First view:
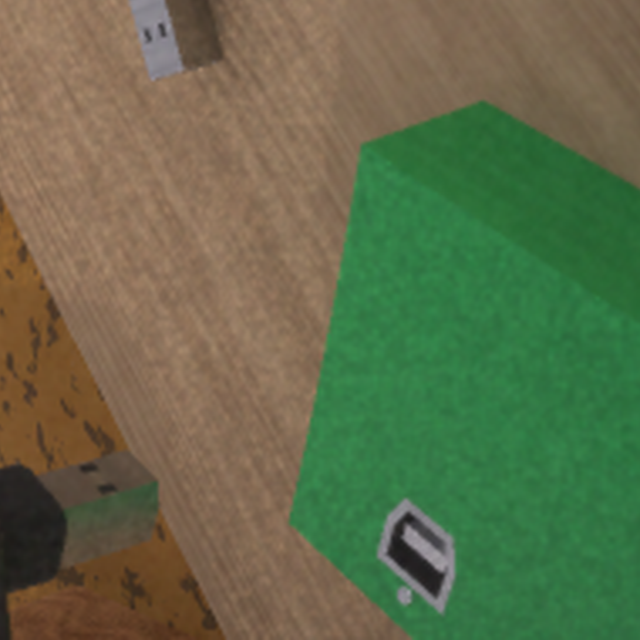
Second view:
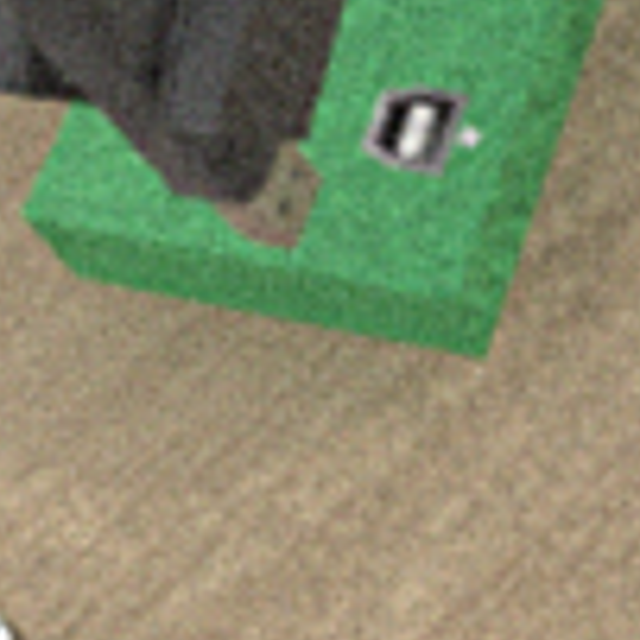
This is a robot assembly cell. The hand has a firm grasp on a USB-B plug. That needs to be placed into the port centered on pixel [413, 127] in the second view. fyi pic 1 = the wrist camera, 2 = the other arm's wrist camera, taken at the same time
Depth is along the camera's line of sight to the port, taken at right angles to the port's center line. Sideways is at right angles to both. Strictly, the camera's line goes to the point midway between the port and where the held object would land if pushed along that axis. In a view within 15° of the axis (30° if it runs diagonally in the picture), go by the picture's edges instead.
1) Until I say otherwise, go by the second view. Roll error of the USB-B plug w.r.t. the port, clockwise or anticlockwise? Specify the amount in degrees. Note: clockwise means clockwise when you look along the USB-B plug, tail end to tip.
0°
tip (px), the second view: [276, 210]
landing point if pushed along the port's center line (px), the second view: [329, 293]
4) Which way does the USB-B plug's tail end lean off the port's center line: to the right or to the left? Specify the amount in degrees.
4° left
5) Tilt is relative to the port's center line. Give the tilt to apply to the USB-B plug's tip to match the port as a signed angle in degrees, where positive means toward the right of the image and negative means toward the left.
-4°
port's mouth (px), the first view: [419, 551]
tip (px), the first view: [137, 490]
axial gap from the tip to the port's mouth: 21.1 mm
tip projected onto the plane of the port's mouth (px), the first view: [296, 424]
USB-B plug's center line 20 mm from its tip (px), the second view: [198, 115]
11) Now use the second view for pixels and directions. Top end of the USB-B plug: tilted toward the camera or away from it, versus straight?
Away
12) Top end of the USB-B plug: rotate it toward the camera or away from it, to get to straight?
Toward
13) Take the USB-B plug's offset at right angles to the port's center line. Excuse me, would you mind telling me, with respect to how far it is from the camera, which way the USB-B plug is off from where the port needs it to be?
Too near the camera
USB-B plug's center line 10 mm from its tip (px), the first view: [55, 515]
